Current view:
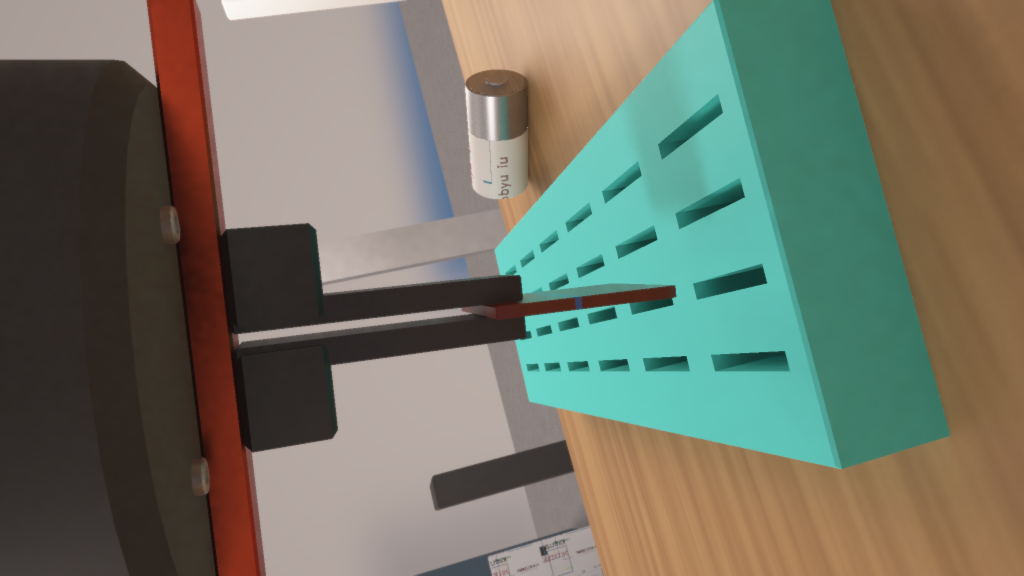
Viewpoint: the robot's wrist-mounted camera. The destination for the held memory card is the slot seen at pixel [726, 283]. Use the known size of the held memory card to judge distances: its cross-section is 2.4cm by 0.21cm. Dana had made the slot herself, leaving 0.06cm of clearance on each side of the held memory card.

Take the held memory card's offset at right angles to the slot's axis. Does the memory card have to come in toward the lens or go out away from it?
in
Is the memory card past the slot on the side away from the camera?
Yes
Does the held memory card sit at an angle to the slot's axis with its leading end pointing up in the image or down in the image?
down
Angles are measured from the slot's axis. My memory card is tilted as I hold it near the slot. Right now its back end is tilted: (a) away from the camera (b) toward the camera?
b
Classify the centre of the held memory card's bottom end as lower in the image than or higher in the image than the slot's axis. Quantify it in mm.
2.3 mm higher
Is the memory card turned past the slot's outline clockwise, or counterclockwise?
clockwise
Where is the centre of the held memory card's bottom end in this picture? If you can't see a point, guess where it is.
(642, 289)
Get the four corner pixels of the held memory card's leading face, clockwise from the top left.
(613, 283), (676, 285), (677, 297), (614, 293)
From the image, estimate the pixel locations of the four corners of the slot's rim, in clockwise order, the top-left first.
(692, 283), (762, 263), (767, 283), (696, 299)
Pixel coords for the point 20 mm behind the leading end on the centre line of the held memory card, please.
(542, 301)
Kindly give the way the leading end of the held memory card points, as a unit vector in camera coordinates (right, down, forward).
[0.94, -0.11, 0.32]
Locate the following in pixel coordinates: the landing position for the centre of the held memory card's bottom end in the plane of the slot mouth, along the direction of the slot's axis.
(699, 276)
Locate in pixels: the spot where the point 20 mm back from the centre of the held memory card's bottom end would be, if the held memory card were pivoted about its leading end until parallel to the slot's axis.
(540, 312)
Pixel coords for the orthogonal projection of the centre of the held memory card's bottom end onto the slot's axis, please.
(665, 297)
